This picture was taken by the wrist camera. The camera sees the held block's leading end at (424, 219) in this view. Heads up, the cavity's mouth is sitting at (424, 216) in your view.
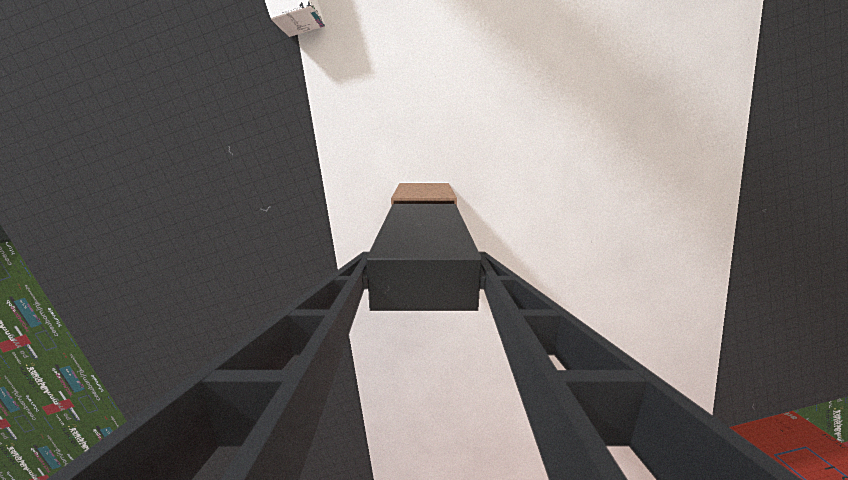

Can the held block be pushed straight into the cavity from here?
Yes. It's lined up and straight, so push it straight in.
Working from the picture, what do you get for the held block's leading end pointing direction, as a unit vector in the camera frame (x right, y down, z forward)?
[0.00, -0.31, 0.95]
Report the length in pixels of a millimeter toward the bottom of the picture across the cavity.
1.6
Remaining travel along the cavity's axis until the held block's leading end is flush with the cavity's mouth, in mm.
Hard to tell from nearly end-on: about 0 to 13 mm. A look from the side would help.
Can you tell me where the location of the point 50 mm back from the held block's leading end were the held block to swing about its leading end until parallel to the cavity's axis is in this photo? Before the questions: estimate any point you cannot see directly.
(424, 247)
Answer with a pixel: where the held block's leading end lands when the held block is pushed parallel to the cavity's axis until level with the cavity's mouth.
(424, 216)
